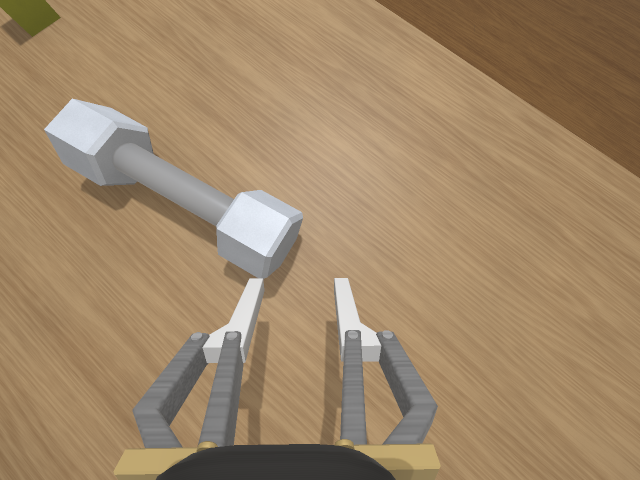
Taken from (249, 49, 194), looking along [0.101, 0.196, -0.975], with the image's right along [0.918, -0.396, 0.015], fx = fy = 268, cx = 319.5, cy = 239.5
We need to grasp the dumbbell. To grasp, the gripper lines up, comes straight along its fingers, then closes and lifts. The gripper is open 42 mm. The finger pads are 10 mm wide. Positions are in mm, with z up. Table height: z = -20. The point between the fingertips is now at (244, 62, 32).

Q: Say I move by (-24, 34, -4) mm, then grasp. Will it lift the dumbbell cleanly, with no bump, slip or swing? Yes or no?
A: No
